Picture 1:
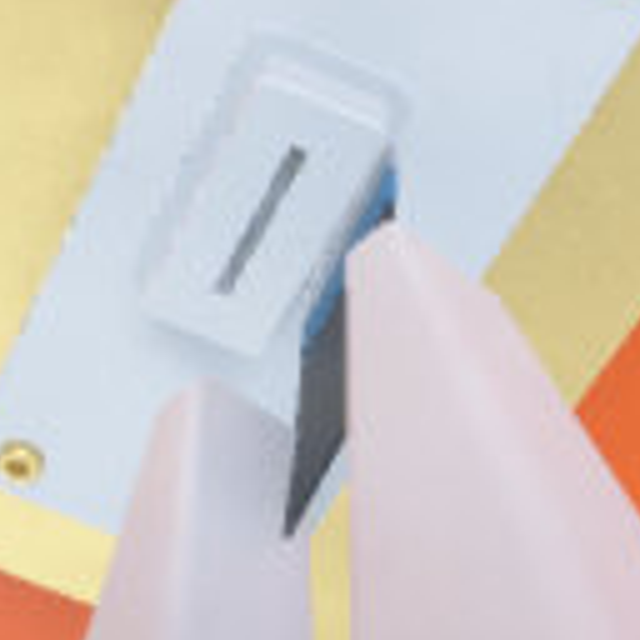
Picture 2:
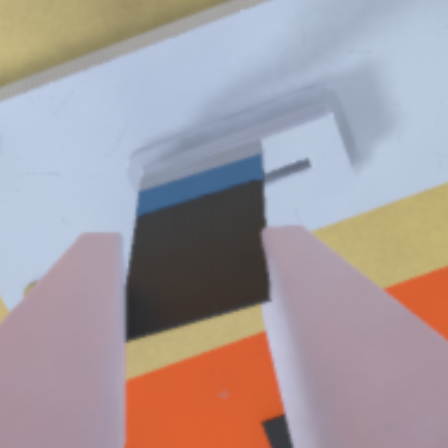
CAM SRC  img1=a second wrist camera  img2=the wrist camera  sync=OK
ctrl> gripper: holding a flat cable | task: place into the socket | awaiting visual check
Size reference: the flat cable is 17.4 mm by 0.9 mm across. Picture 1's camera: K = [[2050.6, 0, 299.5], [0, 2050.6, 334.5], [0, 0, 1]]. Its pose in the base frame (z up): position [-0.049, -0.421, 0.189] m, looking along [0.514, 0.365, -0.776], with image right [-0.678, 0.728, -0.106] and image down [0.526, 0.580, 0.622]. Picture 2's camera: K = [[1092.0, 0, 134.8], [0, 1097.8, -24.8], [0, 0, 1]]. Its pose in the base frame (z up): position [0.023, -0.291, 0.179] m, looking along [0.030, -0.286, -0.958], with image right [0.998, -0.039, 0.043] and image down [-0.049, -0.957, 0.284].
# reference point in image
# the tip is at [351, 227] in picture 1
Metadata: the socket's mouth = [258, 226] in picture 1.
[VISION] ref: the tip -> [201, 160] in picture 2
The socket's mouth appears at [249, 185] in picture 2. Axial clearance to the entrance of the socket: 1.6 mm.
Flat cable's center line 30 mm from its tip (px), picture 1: [336, 417]
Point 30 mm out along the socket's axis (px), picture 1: [211, 451]
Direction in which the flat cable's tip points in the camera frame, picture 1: [0.06, -0.52, 0.85]
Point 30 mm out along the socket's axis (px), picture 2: [287, 309]
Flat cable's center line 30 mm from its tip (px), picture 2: [194, 294]
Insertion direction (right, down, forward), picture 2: [-0.04, -0.28, 0.96]
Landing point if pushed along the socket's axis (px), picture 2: [199, 155]
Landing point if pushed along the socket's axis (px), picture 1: [352, 216]
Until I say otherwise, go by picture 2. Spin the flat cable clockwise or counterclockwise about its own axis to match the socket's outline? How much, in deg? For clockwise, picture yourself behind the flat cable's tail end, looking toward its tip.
Clockwise, 1°
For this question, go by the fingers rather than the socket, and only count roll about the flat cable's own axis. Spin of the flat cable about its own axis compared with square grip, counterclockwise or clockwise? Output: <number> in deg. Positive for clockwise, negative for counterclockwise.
-20
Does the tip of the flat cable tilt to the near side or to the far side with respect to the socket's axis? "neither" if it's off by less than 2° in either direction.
neither
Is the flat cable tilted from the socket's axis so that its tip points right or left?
Right
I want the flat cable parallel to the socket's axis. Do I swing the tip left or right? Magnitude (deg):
Left, 8°
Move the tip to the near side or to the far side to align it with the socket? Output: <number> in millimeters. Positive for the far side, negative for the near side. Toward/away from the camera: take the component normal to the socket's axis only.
+6.3
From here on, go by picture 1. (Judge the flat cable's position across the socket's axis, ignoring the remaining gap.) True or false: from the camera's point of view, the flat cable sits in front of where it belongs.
True
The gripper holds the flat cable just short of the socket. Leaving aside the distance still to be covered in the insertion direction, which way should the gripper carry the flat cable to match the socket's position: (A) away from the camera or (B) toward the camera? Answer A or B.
A
